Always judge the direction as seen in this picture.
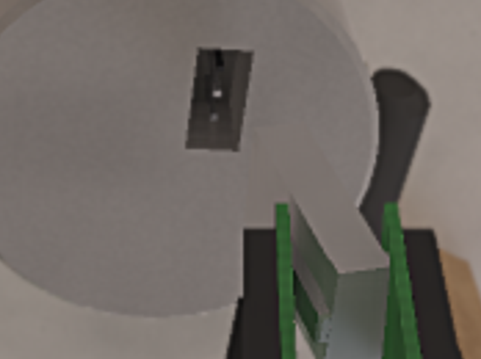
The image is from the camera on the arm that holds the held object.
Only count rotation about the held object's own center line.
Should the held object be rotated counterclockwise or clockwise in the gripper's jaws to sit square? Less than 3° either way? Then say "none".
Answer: Counterclockwise
